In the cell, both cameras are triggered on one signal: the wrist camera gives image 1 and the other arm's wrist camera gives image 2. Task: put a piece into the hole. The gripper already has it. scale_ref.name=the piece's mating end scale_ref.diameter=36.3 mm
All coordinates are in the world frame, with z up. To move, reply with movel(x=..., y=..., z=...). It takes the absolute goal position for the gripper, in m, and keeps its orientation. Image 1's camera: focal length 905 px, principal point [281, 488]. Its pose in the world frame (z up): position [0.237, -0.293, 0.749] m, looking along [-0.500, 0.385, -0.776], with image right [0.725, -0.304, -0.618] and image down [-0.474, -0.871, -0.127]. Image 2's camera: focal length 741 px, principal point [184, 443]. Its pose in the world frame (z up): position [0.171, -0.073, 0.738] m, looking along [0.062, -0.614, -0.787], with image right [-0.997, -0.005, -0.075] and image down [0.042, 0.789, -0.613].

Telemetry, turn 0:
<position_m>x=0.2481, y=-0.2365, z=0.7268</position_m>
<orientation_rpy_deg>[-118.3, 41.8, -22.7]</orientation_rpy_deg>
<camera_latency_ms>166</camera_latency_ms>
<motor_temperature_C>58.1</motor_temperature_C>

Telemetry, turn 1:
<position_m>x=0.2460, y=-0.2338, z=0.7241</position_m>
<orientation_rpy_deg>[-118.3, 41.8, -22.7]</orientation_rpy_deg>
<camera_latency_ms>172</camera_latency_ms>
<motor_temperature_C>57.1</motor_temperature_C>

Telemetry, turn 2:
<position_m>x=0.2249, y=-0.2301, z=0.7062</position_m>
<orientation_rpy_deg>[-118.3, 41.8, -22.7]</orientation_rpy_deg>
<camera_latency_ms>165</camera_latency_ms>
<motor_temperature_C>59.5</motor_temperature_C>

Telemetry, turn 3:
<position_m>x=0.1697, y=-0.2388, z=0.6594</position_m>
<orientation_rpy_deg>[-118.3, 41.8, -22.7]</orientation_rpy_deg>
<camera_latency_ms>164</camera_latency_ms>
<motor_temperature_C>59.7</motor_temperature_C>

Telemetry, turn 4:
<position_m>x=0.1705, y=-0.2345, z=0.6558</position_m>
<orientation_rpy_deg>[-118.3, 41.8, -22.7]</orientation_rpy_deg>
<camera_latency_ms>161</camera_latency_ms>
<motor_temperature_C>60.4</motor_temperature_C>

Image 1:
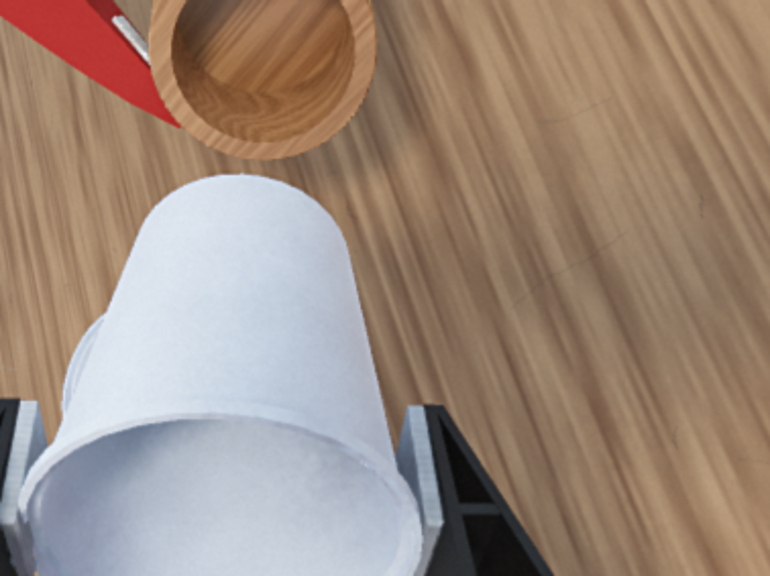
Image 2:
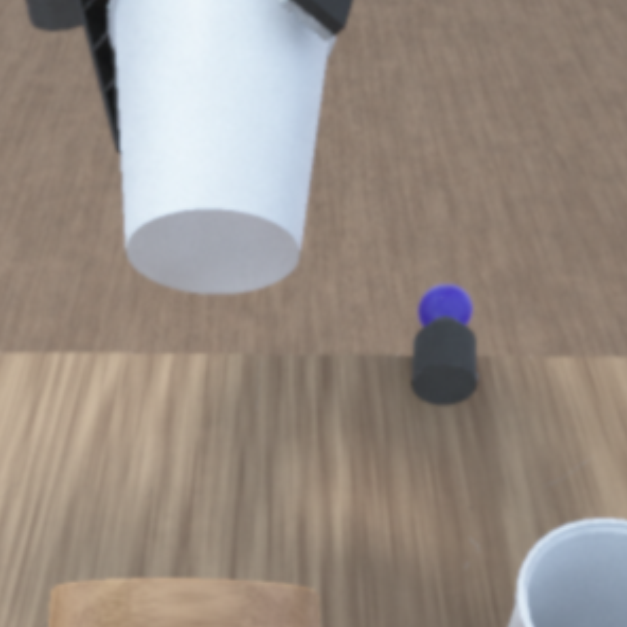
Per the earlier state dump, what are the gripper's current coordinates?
x=0.1705, y=-0.2345, z=0.6558
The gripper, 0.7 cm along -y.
movel(x=0.1705, y=-0.2415, z=0.6558)
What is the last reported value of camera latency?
161 ms
